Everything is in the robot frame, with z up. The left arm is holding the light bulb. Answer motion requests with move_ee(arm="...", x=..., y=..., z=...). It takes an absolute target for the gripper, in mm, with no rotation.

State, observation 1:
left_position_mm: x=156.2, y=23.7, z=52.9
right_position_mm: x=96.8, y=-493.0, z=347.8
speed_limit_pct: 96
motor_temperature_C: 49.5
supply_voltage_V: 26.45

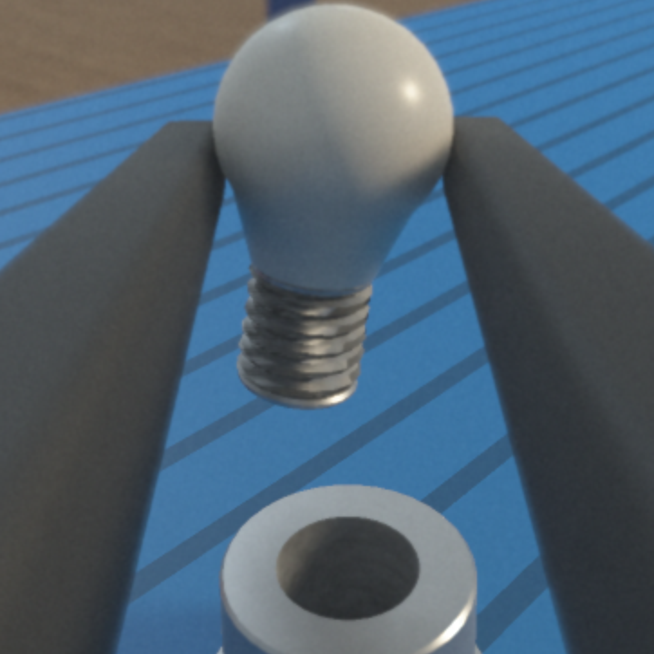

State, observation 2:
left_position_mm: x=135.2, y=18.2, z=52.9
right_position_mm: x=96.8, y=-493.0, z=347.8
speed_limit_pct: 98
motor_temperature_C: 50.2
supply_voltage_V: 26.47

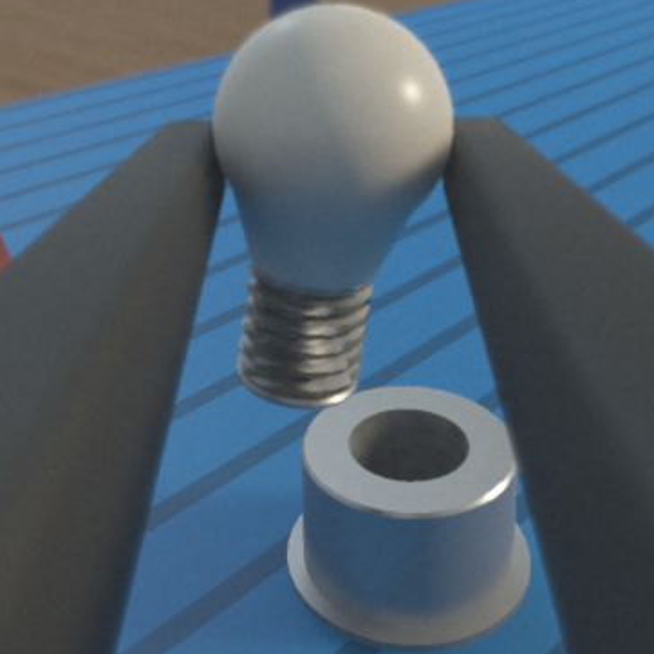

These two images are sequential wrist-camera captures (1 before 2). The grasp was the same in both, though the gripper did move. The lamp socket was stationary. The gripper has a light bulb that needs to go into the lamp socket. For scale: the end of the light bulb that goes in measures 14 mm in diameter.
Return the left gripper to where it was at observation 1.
move_ee(arm="left", x=156.2, y=23.7, z=52.9)
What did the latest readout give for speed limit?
98%
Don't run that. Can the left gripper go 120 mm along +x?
move_ee(arm="left", x=255.2, y=18.2, z=52.9)
